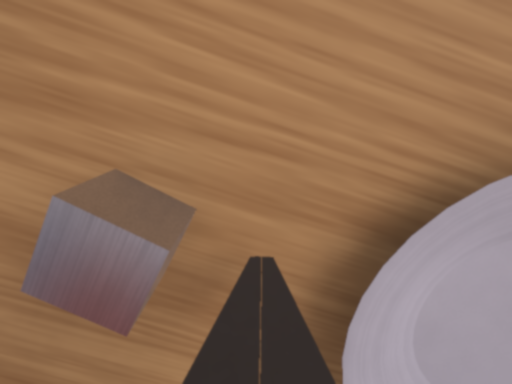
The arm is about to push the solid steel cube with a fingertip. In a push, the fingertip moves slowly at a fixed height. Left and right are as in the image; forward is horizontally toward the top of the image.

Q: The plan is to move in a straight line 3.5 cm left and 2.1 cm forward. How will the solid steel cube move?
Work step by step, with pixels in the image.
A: The push goes from (261, 262) to (170, 214).
In the image, it goes mostly left.
The center of mass is at (120, 244). Projected to the push's height, it's at (128, 237).
The push's line passes above the center of mass.
Pushing left, above the center of mass, turns it counterclockwise.
Answer: It slides, and turns counterclockwise by about 25° (seen from above).
